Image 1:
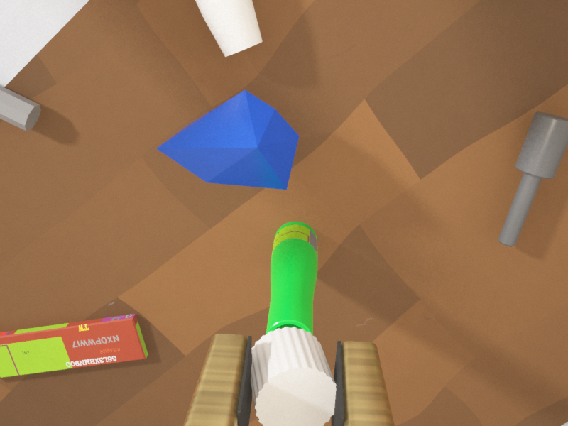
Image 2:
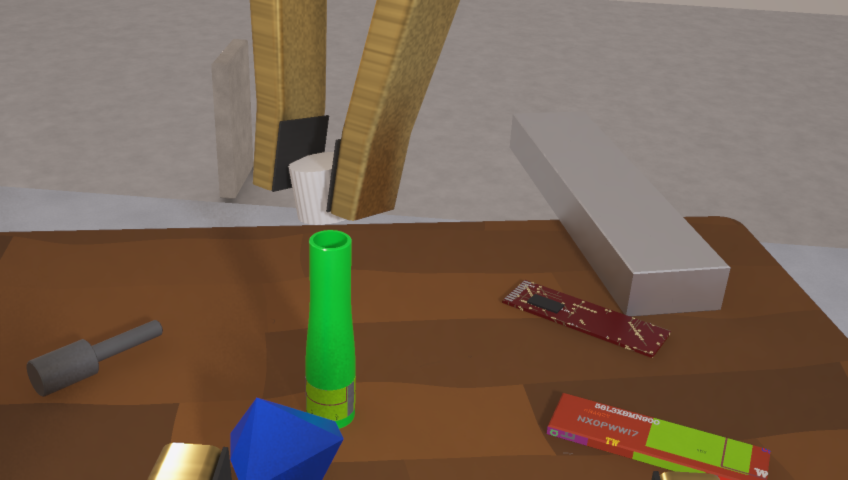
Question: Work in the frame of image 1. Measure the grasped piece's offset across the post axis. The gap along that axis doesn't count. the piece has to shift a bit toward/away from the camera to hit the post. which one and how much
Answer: away, 1 mm

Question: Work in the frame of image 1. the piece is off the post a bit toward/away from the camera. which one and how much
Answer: toward, 1 mm

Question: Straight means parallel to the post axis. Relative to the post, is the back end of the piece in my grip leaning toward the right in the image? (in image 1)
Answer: Yes

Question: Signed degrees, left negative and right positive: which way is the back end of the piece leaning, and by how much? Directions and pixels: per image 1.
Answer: +12°
